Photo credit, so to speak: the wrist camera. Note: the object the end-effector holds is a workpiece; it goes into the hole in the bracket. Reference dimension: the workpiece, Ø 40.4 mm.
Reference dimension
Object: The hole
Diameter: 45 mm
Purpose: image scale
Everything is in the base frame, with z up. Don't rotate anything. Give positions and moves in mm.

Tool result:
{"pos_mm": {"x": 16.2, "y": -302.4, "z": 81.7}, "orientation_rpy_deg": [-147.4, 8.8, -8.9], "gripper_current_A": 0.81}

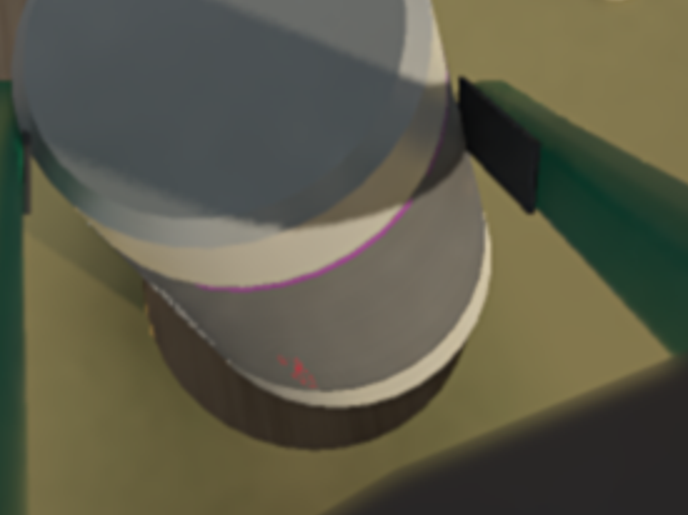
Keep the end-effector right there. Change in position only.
{"x": 0.0, "y": 0.0, "z": 0.0}
